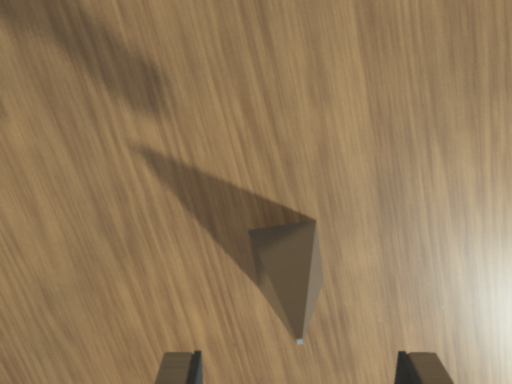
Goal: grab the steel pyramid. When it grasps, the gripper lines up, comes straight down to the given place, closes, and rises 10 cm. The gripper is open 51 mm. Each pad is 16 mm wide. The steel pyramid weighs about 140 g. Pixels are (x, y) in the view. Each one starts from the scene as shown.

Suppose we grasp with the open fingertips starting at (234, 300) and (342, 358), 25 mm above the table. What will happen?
A finger catches its edge, and pushes it aside.

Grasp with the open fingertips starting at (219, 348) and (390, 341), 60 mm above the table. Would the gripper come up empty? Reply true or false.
true

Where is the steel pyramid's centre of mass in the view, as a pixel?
(289, 272)

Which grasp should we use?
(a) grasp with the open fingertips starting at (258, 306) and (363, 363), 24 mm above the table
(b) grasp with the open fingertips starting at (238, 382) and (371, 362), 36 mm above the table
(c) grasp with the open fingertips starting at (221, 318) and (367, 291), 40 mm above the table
(c)

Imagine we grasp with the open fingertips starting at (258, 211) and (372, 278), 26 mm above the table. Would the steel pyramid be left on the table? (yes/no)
yes

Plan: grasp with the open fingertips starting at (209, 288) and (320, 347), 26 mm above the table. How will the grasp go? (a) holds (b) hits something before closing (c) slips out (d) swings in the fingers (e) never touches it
c
